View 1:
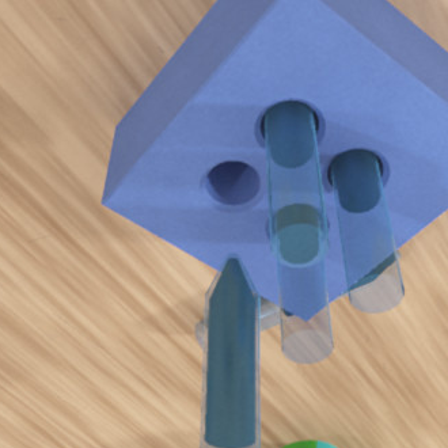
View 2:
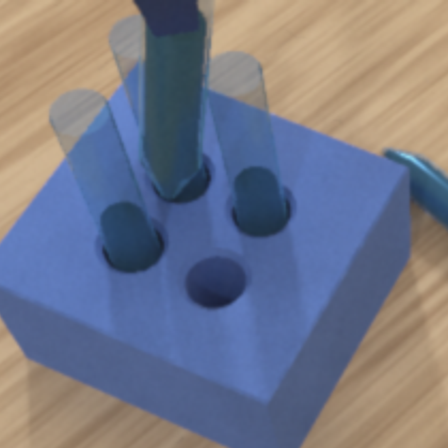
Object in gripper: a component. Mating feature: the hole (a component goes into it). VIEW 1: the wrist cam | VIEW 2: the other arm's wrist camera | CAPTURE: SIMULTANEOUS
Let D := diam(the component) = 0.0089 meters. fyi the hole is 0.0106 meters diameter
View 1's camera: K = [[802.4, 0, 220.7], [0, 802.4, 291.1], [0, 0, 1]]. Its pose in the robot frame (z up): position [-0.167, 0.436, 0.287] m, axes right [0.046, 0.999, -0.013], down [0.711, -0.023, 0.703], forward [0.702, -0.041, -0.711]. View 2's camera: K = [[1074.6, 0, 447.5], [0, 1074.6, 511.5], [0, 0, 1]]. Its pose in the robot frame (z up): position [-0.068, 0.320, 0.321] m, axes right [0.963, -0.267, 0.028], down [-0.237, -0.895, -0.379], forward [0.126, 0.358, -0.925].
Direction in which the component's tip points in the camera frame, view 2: [-0.26, 0.41, 0.88]
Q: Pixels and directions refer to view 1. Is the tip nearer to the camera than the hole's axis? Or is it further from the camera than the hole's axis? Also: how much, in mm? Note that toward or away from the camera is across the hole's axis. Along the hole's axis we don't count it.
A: Nearer, 3 mm
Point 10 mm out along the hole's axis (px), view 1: (232, 220)
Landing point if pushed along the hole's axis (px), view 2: (197, 281)
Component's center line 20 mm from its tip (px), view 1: (231, 364)
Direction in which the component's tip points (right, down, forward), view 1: [0.02, -0.85, 0.53]
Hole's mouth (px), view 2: (214, 278)
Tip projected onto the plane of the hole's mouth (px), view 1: (233, 174)
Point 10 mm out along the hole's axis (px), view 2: (204, 242)
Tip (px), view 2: (168, 193)
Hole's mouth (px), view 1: (233, 186)
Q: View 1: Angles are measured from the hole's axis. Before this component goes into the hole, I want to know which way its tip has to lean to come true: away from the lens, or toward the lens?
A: Away from the lens
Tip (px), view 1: (232, 256)
